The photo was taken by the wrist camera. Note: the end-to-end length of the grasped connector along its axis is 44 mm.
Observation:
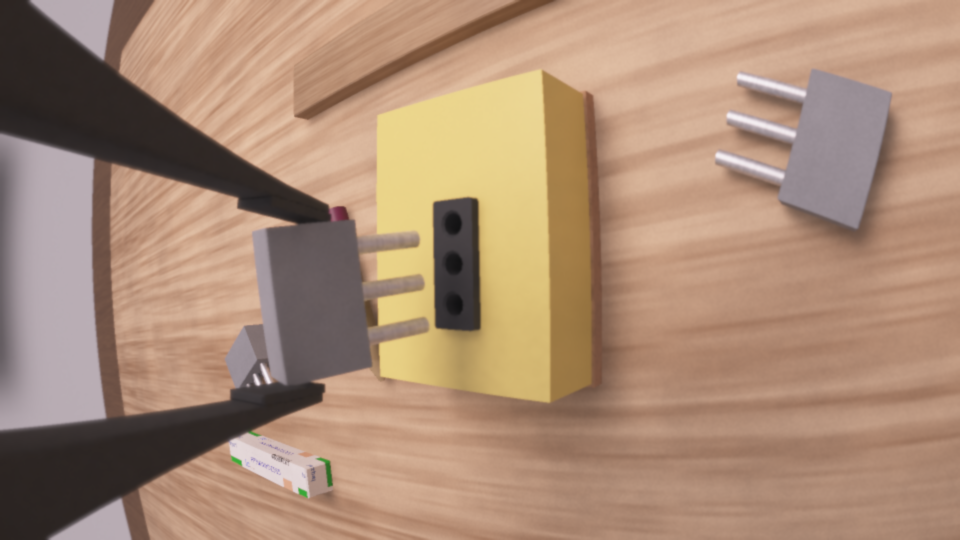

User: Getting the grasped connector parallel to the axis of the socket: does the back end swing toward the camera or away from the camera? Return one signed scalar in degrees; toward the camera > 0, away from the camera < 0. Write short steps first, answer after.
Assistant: If it were straight, the grasped connector would be seen about 43° from end-on
It's seen about 58° from end-on
Its back end leans 58 - 43 = 15° away from the camera, so its tip points toward the camera
So: 15
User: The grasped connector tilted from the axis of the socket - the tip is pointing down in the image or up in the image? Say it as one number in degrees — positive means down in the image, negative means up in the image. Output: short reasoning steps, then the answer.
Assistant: Tip at (420, 282)
30 mm back along its center line: (319, 298)
If it were straight, that would be at (333, 285)
The difference has a component of 13.7 px down in the image
At about 4.12 px/mm, that's 13.7 / 4.12 = 3.3 mm
Its back end leans asin(3.3 / 30) = 6° that way, so its tip points up in the image
So: -6
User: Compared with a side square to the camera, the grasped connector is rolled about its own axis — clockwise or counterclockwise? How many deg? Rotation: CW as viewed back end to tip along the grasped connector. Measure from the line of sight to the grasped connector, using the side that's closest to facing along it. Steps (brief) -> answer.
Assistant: Across its tip, its midline runs from (414, 231) to (425, 332)
Square to the camera, that would run from (412, 231) to (428, 332)
So it's rolled about 6° clockwise
So: Clockwise, 6 deg
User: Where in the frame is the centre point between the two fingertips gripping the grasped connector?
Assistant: (311, 302)
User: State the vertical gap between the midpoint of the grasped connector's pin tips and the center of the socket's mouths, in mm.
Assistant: 13.8 mm
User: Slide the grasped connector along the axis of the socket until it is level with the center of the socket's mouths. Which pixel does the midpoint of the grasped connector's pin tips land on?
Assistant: (452, 280)
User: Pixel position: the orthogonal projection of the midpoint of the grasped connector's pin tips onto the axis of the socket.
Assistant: (420, 264)
